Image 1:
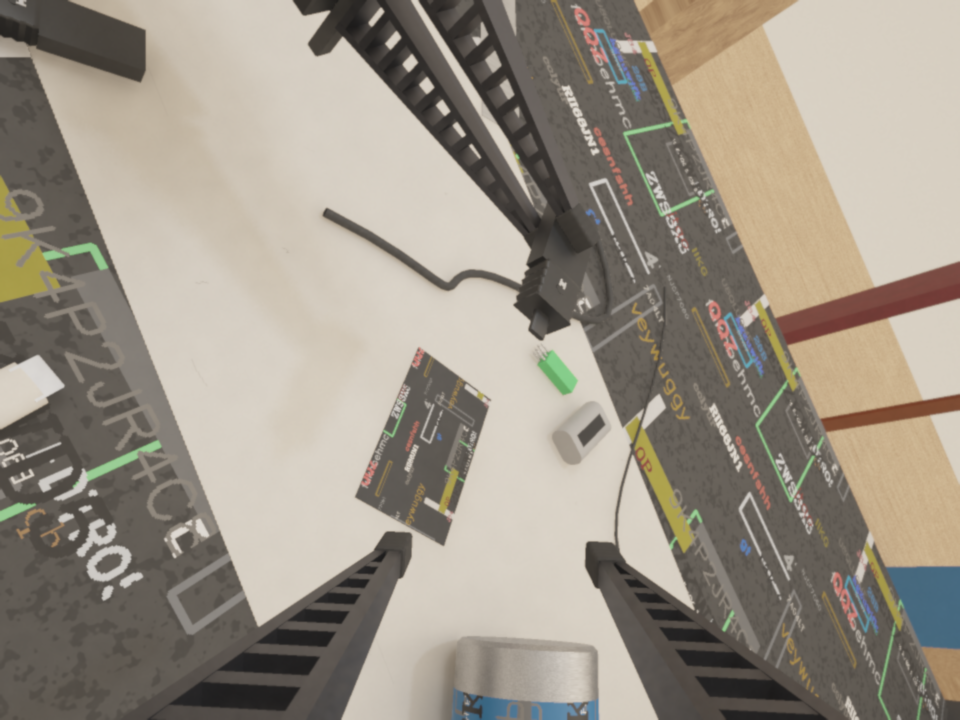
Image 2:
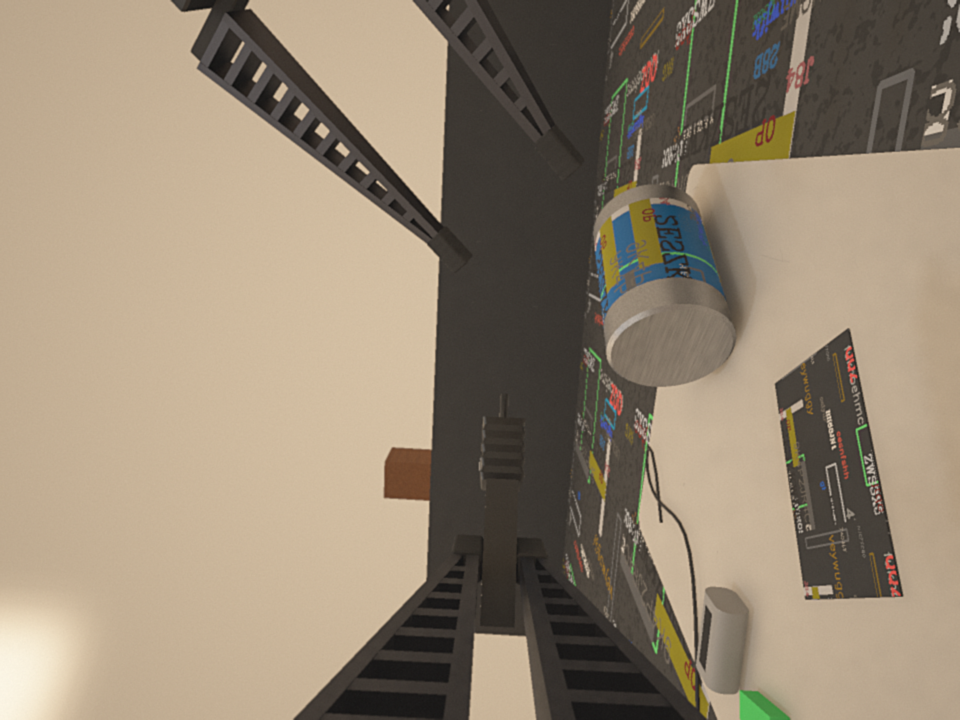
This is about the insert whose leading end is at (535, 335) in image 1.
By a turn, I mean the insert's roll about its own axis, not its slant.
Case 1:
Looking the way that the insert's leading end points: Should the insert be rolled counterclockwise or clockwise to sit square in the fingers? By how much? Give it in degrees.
0°
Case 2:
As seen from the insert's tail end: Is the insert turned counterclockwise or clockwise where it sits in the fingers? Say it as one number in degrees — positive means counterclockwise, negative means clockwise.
0
